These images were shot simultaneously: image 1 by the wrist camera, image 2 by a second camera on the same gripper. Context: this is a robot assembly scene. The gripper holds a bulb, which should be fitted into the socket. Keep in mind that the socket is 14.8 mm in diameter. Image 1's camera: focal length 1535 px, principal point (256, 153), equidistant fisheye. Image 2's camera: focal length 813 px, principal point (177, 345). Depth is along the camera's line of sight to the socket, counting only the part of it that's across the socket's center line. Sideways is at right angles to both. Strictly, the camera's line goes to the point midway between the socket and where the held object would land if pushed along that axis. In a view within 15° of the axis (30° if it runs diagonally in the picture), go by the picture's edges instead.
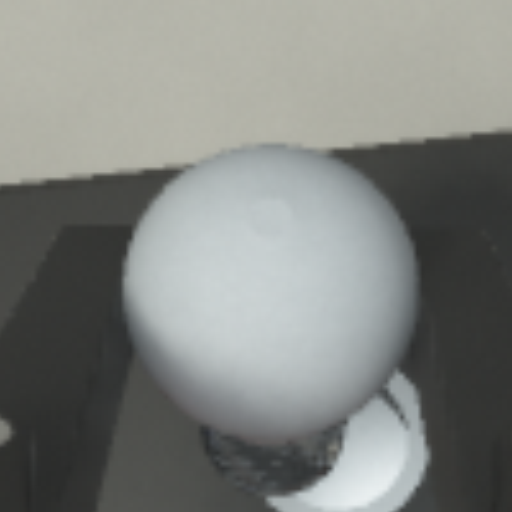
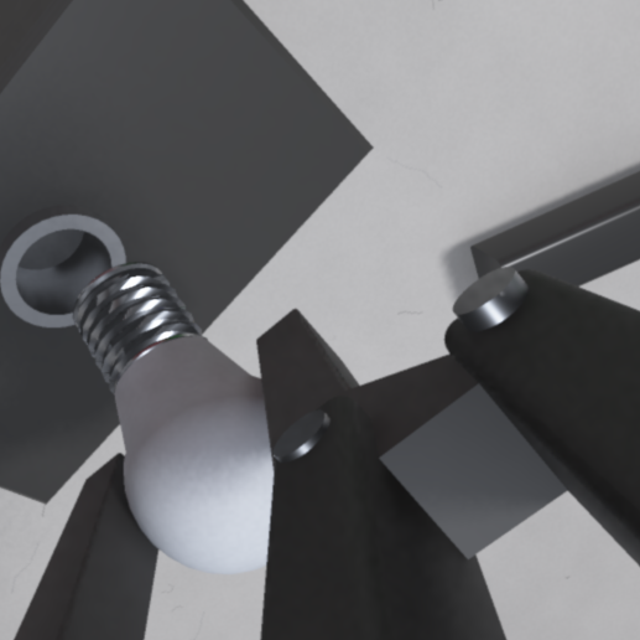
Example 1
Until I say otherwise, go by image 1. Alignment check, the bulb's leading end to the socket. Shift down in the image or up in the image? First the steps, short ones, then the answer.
Leading end at (273, 431), socket at (337, 439)
Gap along the axis ≈ 14.4 mm
Pushed straight in, it lands at (286, 446)
Its miss has a component of 6.2 px down in the image
Scale that way ≈ 9.51 px/mm
Offset = 6.2 / 9.51 = 0.7 mm
Answer: Up

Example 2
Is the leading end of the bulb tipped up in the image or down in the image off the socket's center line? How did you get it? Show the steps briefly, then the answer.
Leading end at (273, 431)
30 mm back along its center line: (271, 285)
If it were straight, that would be at (234, 389)
The difference has a component of 105.8 px up in the image
At about 12.82 px/mm, that's 105.8 / 12.82 = 8.3 mm
Its tail end leans asin(8.3 / 30) = 16° that way, so its leading end points down in the image
Answer: Down
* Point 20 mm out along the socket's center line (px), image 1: (324, 417)
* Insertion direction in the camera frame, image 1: [0.11, 0.28, 0.95]
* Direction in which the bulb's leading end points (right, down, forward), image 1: [0.01, 0.54, 0.84]
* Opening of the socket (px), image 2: (64, 273)
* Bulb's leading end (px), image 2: (117, 297)
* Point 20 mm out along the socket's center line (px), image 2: (106, 349)
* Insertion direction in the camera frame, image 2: [-0.38, -0.57, 0.73]
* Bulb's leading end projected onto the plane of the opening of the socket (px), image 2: (86, 246)

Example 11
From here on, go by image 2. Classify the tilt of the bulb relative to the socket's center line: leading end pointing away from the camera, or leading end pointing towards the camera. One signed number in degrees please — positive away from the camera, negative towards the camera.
-17

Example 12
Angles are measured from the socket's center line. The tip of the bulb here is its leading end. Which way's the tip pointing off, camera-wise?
Toward the camera.
